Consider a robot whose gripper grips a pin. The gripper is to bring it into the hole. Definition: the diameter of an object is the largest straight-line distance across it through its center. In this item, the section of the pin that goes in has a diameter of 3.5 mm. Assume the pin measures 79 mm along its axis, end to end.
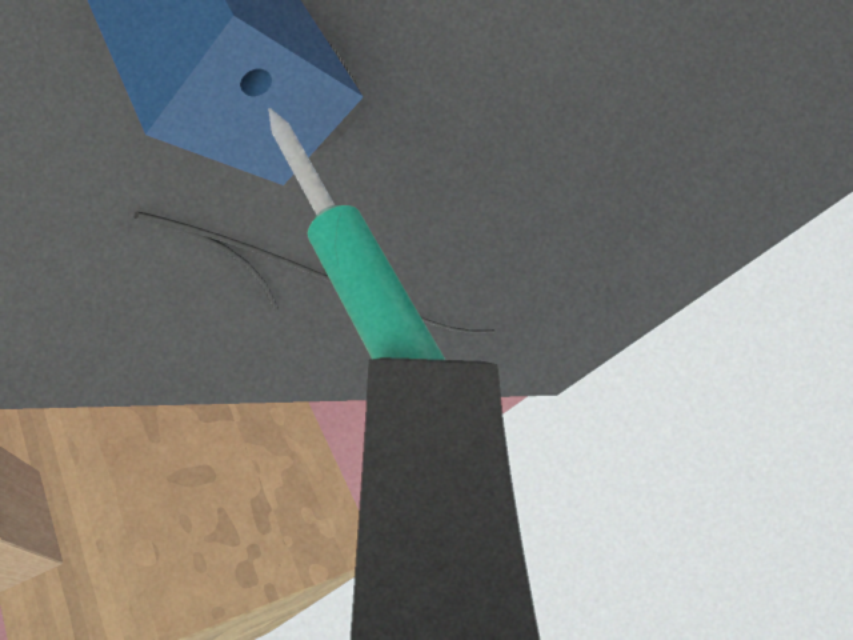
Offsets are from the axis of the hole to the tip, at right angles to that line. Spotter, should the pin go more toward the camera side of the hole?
No
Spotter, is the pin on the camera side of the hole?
Yes
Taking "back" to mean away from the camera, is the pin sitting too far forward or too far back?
too far forward
